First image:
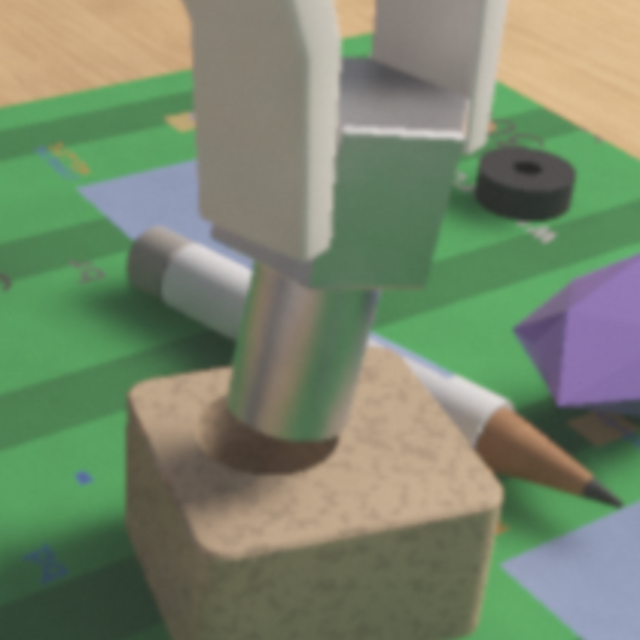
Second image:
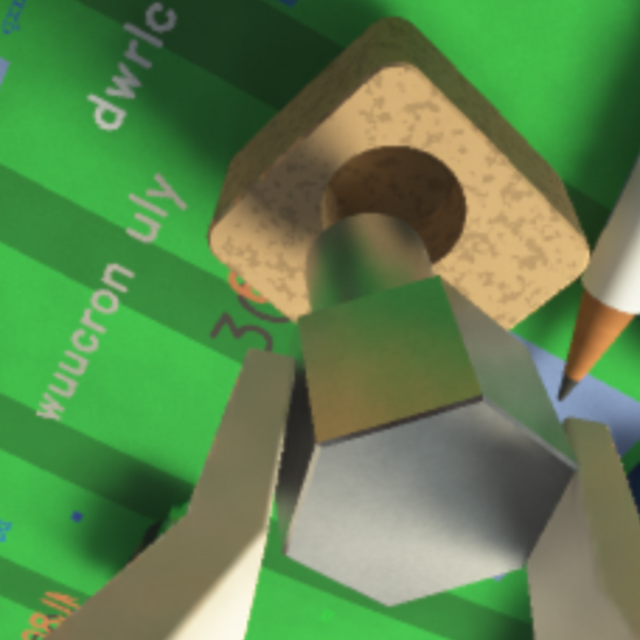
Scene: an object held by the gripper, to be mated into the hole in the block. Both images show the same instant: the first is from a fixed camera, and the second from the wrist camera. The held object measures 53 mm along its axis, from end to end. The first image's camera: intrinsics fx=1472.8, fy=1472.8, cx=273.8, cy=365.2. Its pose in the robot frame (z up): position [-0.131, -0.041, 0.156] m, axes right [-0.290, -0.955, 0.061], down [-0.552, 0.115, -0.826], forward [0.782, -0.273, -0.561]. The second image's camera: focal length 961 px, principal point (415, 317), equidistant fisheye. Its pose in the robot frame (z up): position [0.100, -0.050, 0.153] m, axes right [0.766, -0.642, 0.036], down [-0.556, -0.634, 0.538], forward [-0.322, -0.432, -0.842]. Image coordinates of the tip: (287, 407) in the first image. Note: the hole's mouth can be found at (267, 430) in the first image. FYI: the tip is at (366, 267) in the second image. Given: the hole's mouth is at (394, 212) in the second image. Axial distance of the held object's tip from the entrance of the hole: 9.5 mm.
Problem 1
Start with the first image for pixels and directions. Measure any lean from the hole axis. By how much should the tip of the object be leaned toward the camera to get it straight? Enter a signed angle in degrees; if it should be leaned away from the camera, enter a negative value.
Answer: -7°

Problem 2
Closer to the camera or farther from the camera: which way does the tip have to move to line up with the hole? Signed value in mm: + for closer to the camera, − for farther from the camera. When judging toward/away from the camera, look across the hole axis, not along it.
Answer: -6.2

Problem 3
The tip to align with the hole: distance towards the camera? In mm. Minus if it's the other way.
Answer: -6.2

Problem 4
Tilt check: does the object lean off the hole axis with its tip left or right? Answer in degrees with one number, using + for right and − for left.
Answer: -7

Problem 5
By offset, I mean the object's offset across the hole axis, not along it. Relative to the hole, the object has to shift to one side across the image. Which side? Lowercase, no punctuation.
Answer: left

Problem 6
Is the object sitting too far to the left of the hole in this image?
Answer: No
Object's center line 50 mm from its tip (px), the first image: (353, 112)
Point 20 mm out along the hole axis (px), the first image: (274, 330)
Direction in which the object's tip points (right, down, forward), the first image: [-0.19, 0.87, 0.46]
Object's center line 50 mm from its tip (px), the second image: (425, 494)
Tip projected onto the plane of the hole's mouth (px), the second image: (366, 239)
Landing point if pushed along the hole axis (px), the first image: (283, 454)

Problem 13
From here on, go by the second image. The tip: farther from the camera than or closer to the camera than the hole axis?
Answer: Farther

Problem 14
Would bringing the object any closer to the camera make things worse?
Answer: No
